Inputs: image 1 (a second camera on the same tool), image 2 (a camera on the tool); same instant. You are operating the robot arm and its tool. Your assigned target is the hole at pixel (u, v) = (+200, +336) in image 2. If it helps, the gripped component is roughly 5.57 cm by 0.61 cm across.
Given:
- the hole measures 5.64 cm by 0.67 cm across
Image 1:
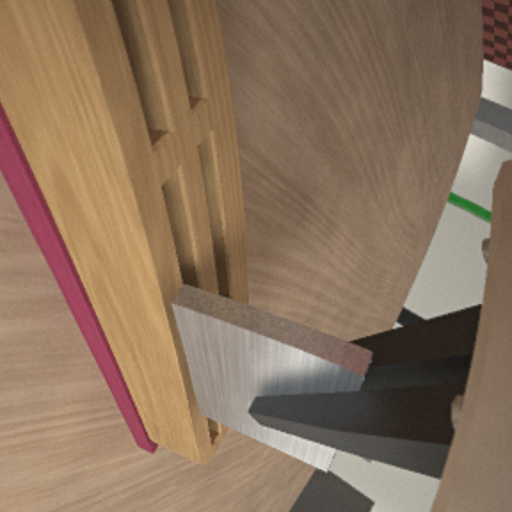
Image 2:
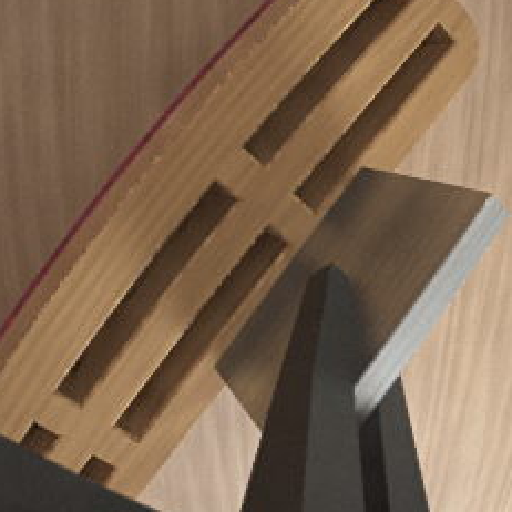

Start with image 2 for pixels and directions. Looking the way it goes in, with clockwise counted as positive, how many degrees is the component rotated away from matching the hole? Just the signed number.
-2.1
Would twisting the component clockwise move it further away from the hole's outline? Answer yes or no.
No
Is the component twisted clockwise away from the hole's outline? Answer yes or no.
No
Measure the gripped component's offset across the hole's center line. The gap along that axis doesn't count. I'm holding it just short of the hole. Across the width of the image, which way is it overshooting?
To the right.
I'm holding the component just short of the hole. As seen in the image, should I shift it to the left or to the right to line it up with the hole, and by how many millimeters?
To the left, 22.6 mm
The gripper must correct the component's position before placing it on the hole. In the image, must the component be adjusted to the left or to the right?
To the left
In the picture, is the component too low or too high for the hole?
It's too high in the picture.
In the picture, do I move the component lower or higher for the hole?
Move it lower in the picture.
